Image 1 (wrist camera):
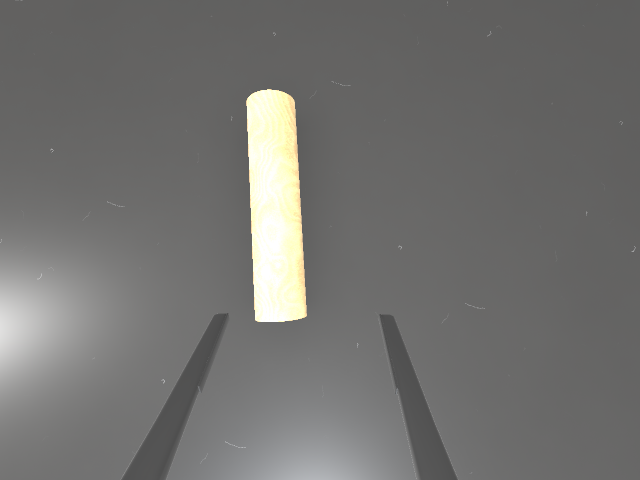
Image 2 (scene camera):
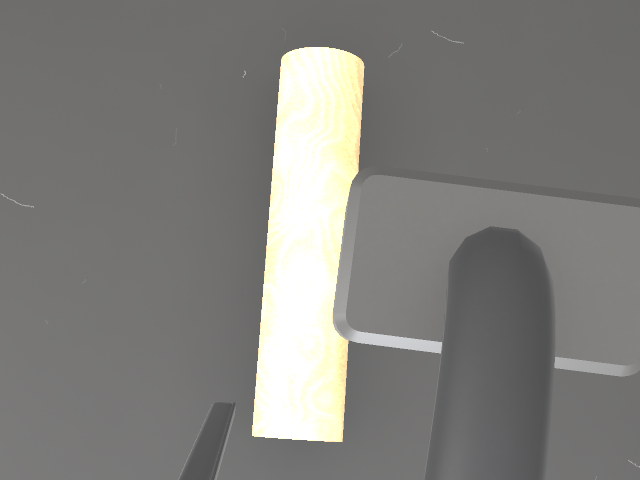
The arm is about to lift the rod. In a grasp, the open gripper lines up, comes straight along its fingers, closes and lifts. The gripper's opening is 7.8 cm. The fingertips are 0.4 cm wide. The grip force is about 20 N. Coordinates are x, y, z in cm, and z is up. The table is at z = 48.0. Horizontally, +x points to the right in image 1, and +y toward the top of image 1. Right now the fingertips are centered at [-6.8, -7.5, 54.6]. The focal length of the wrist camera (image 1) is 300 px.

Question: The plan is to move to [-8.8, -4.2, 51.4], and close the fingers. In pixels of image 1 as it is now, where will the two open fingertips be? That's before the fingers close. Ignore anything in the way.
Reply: [215, 255] and [337, 255]

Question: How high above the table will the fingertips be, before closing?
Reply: 3.4 cm

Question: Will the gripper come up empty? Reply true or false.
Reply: true

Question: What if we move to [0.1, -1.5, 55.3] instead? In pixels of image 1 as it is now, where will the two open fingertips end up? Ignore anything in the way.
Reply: [361, 199] and [514, 199]

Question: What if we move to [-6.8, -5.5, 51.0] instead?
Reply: [247, 276] and [367, 277]

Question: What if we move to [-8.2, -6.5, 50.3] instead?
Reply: [228, 290] and [345, 291]

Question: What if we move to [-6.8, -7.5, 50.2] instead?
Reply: [249, 306] and [366, 306]

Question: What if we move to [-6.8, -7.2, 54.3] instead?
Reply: [230, 310] and [378, 311]

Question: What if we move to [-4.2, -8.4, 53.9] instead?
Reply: [279, 332] and [425, 333]

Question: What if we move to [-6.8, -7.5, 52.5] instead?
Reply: [240, 311] and [372, 312]

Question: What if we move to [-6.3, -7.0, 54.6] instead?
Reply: [239, 307] and [388, 308]
